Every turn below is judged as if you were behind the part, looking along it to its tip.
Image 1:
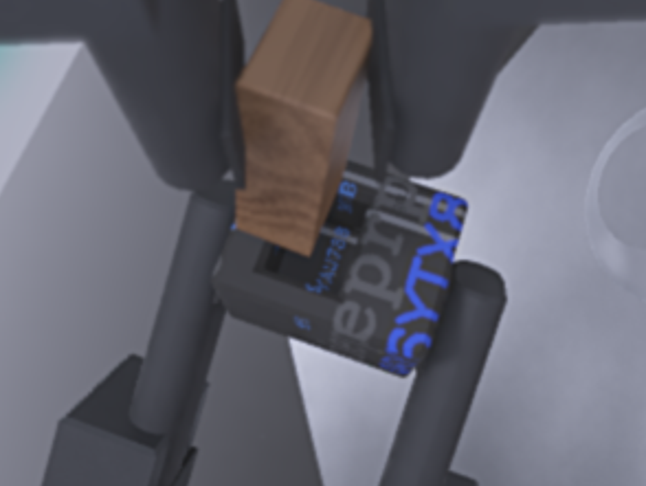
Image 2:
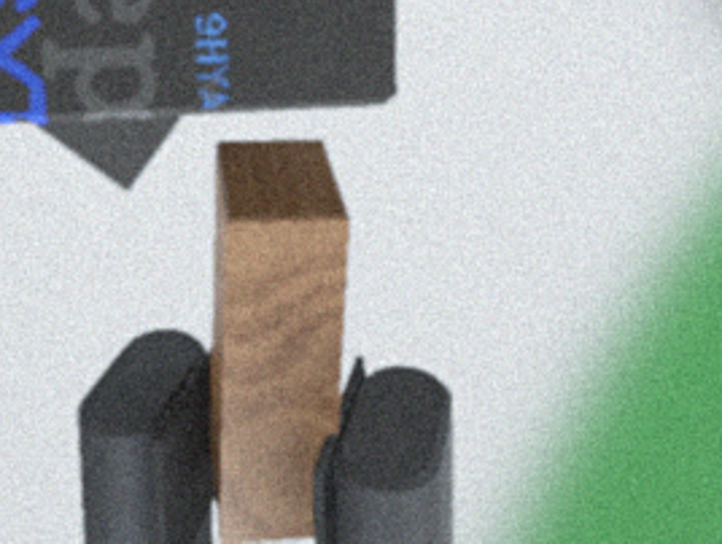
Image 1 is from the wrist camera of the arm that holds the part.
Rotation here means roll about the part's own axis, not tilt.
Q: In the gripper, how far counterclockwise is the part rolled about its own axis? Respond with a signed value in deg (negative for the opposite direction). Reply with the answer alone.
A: -23

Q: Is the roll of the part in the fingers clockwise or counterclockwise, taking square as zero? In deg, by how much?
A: 23° clockwise
